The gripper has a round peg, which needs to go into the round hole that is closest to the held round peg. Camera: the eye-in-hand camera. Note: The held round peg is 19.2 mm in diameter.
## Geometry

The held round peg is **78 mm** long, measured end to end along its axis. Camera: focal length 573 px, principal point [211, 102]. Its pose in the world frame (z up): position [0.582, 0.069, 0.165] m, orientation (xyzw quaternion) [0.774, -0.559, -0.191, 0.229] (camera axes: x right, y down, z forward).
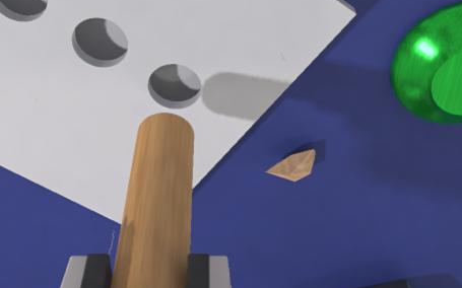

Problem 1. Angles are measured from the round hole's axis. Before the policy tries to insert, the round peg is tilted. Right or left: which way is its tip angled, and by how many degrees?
Left, 2 degrees
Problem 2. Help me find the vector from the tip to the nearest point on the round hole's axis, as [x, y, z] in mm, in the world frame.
[-1.2, -0.4, 0.0]
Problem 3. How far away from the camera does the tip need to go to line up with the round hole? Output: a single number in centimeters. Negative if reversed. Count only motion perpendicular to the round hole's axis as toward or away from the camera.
0.1
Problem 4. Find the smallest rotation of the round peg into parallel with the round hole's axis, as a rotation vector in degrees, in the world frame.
[-2, -1, 0]
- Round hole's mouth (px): [174, 87]
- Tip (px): [165, 135]
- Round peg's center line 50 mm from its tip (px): [153, 252]
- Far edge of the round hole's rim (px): [171, 108]
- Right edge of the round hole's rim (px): [201, 91]
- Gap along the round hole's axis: 3.2 cm
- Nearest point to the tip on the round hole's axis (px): [166, 138]
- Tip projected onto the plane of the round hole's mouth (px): [174, 84]
